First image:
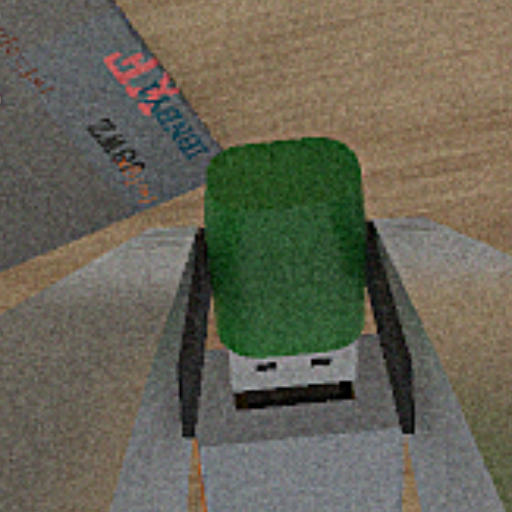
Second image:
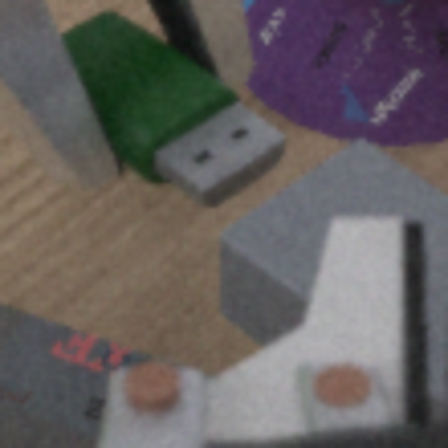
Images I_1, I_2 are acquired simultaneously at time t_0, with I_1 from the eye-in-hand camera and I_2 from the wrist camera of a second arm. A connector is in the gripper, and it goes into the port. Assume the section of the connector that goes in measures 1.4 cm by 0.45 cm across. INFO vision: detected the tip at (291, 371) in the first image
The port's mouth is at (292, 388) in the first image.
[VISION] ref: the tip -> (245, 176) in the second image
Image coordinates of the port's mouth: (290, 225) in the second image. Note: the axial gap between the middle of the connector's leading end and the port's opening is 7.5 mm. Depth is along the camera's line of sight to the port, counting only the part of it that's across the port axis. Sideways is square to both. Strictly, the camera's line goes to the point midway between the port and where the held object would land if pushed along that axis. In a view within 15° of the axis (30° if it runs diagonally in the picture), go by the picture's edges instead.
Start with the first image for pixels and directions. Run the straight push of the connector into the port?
No. Move the connector 3 mm away from the viewer. Then guide it straight in.
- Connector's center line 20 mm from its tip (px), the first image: (286, 254)
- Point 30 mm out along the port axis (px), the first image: (282, 215)
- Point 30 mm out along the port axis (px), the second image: (127, 105)
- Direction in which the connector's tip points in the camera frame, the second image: [0.73, 0.44, -0.53]
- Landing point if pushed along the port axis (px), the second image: (289, 208)
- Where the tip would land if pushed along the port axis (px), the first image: (294, 410)
